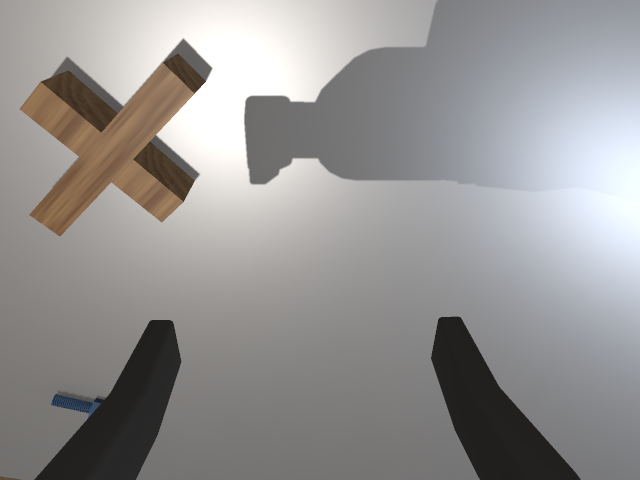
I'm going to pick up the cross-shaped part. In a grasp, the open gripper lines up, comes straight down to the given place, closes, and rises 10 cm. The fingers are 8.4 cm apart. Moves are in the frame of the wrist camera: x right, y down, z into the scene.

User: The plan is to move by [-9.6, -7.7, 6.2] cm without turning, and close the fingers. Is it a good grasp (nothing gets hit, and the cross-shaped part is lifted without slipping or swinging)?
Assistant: Yes.
